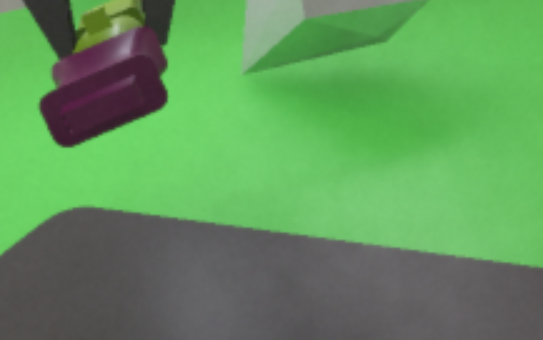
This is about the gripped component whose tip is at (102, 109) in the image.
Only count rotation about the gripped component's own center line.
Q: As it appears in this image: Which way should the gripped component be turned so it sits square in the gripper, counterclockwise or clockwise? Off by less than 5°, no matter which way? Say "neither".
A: Clockwise
